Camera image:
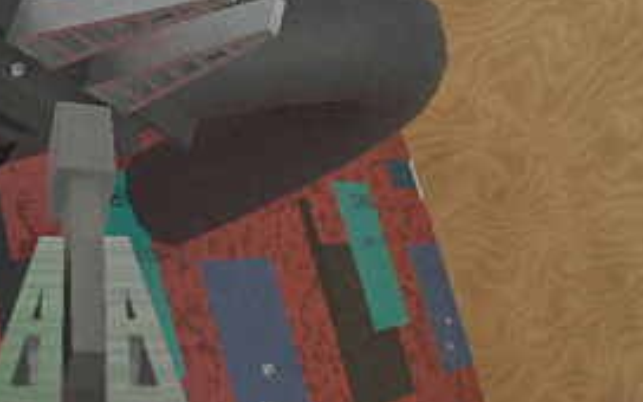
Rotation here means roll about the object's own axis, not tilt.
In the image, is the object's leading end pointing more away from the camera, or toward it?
away
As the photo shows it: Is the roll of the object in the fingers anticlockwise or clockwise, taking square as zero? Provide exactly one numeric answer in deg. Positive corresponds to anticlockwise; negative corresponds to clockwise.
-9
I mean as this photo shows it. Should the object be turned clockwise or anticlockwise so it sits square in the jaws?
anticlockwise
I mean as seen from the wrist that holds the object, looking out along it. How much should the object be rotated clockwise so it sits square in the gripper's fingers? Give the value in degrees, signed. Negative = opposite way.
-9
